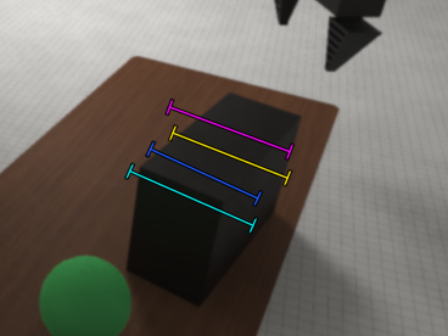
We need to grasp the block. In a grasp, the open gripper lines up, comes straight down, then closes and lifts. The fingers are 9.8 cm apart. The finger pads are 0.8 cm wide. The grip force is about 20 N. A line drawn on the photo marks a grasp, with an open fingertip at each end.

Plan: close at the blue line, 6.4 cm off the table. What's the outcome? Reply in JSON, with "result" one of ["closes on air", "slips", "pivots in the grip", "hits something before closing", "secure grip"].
{"result": "secure grip"}
